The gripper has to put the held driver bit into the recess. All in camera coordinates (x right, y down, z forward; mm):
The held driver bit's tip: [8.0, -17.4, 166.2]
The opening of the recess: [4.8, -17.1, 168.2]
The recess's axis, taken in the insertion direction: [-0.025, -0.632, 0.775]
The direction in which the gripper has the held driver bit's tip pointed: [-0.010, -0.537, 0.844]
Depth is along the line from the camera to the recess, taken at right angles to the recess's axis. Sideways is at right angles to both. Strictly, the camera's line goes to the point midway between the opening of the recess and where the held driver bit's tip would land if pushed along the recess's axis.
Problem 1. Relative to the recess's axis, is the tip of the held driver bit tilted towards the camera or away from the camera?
Away

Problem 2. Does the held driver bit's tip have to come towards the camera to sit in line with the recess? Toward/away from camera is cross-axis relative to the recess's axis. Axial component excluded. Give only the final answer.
No

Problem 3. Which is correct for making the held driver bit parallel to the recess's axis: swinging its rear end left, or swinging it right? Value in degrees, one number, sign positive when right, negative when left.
0

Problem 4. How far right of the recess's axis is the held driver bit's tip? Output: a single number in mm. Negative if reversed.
3.3
